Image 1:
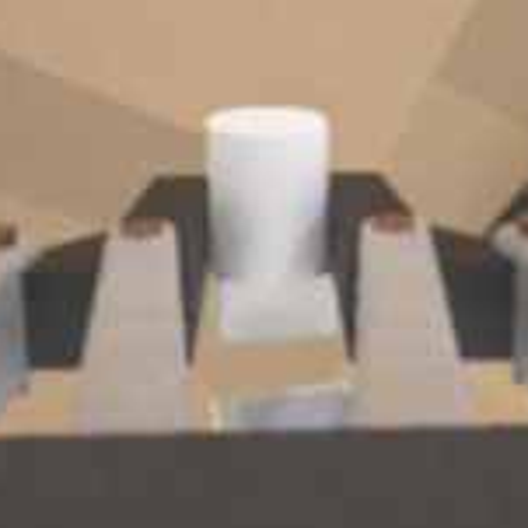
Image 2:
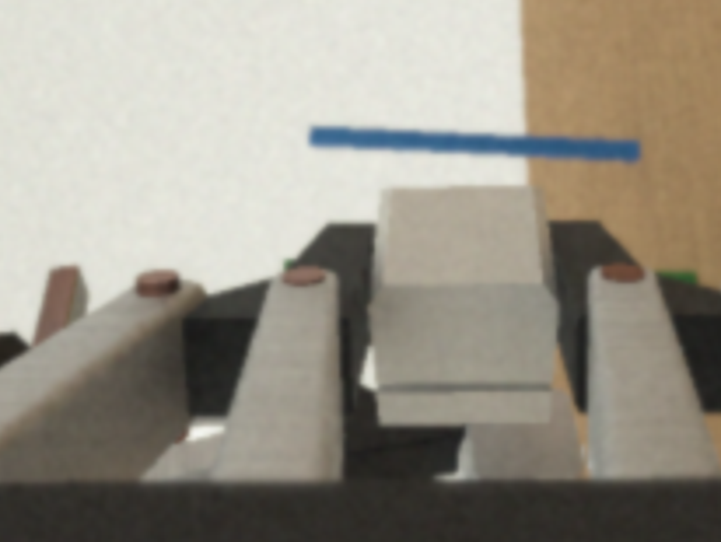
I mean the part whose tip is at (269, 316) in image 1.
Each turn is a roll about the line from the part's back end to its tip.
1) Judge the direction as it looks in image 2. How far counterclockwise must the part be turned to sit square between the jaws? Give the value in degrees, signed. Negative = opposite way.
8
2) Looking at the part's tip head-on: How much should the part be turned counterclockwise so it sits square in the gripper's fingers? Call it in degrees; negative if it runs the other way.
8
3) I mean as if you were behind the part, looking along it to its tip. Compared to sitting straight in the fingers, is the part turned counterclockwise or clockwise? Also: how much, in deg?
8 degrees counterclockwise
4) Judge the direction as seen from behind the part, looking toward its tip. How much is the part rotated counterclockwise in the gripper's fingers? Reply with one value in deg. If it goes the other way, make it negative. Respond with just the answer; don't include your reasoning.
8
